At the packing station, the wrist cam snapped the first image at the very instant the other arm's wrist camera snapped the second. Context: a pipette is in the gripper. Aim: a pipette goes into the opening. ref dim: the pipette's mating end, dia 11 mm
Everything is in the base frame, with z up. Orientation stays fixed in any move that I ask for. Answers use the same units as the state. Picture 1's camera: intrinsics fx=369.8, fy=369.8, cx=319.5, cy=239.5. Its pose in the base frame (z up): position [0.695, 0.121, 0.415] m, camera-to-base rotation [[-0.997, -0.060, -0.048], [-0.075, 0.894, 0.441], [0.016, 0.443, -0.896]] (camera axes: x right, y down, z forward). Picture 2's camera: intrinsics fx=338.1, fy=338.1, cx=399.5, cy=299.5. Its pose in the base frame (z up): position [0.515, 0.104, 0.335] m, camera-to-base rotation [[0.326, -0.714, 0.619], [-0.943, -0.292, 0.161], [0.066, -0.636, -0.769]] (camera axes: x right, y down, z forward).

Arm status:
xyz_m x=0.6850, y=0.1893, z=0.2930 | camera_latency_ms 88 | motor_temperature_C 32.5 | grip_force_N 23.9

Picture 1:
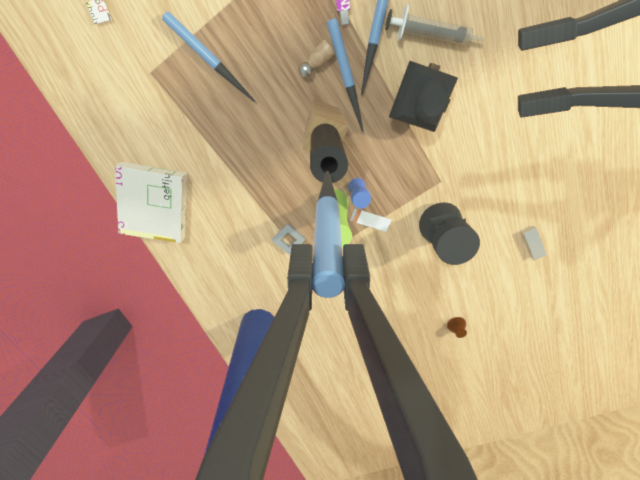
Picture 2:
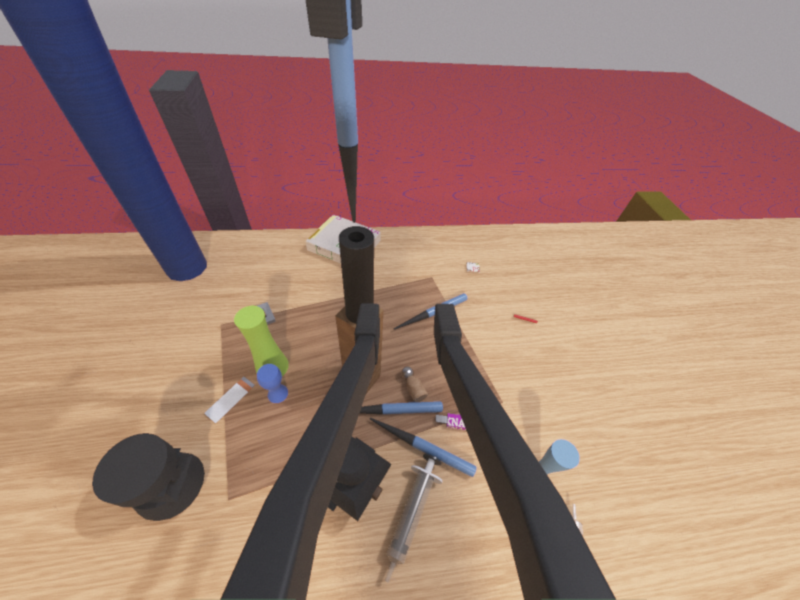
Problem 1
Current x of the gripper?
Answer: 0.6850 m

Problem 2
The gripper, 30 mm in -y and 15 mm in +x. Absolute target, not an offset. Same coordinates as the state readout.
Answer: x=0.7000, y=0.1593, z=0.2930

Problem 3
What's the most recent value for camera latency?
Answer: 88 ms
